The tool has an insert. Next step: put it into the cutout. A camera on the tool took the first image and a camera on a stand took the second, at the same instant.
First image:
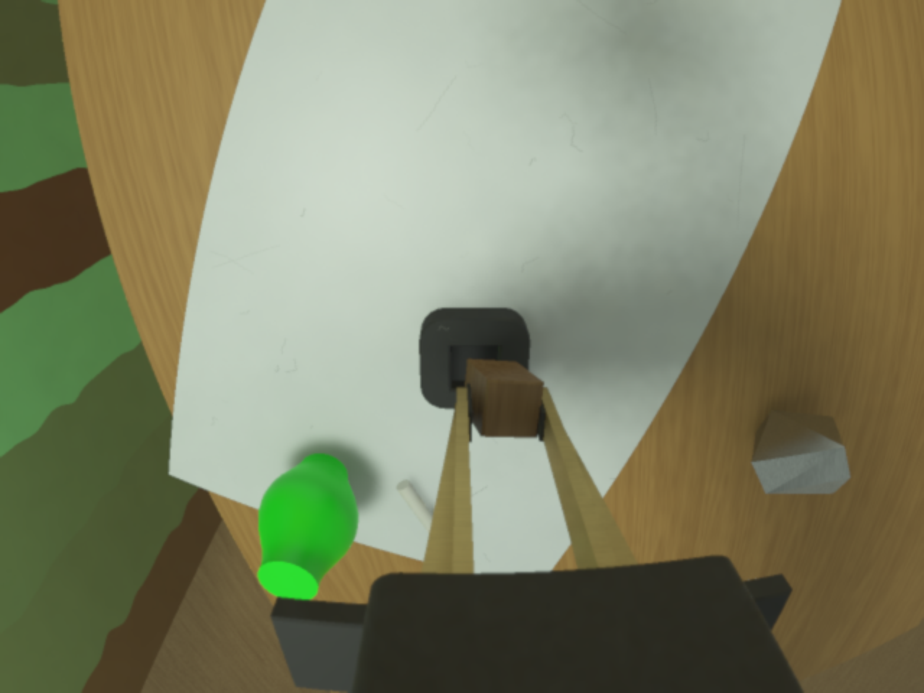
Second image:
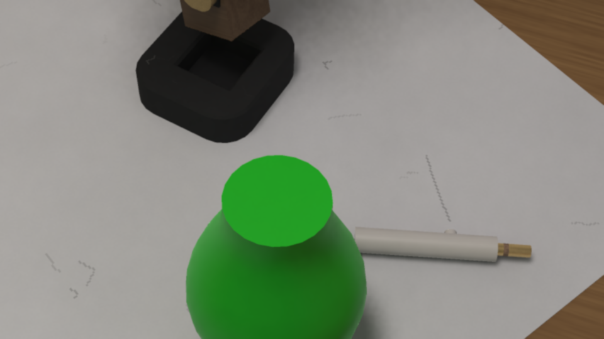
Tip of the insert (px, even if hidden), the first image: (489,384)
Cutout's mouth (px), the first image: (474,369)
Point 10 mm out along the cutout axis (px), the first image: (475,380)
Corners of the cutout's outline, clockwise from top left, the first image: (450,347), (499,347), (498,390), (451,390)
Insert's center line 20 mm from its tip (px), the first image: (501,397)
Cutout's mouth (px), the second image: (219,56)
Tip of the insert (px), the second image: (228,21)
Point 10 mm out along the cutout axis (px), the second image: (218,35)
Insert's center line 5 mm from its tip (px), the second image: (225,7)
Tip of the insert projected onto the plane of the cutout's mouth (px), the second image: (229,47)
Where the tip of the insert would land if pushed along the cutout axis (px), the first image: (487,370)
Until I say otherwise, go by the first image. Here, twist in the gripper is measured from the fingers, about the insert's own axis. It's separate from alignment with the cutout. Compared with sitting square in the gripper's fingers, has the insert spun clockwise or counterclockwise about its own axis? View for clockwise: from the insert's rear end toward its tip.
Clockwise
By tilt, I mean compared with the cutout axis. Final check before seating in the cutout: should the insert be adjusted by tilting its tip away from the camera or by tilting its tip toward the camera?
It should be adjusted by tilting its tip 14° toward the camera.
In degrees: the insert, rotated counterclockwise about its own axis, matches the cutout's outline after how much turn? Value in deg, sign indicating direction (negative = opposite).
6
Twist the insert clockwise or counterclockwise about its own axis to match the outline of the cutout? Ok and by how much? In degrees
6° counterclockwise
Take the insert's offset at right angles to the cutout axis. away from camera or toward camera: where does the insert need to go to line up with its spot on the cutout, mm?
toward camera, 1 mm
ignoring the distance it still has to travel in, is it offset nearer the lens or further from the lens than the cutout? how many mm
further from the lens, 1 mm
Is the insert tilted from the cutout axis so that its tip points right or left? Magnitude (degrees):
11° left
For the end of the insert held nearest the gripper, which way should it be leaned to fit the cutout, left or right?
left
